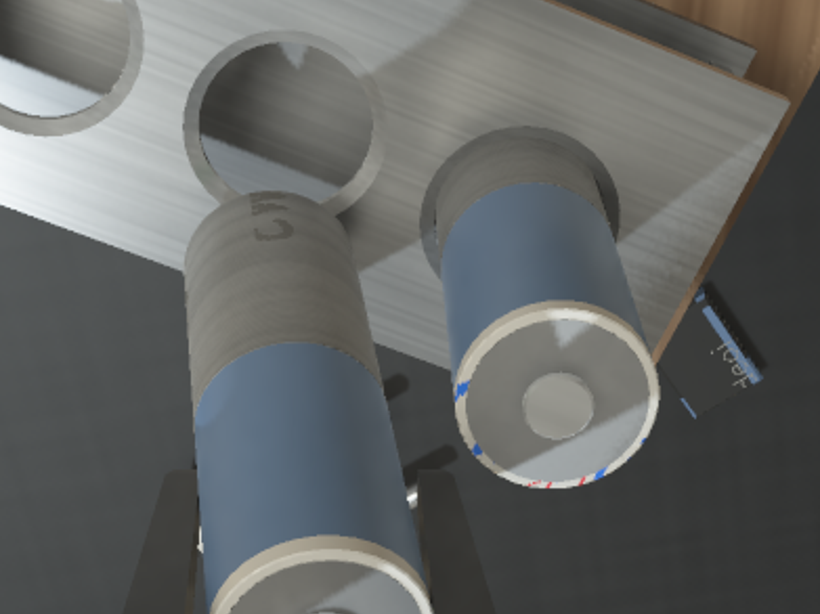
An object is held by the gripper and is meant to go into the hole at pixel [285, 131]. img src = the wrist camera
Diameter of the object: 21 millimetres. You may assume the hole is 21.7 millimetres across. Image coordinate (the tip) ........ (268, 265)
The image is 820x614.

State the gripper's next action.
Tilt the object's tail end 7° to the left and 5° nearer to the camera, pivoting on its tip. Shift the object 15 mm nearer to the camera. Then slide it straight in.
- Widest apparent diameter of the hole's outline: 176 px
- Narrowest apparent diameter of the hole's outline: 167 px
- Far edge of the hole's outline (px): (277, 213)
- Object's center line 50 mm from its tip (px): (304, 510)
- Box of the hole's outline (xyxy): [197, 44, 373, 213]
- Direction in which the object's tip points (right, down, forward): [-0.10, -0.59, 0.80]
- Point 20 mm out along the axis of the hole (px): (279, 190)
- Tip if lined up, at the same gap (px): (283, 154)
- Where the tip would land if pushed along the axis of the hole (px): (271, 240)
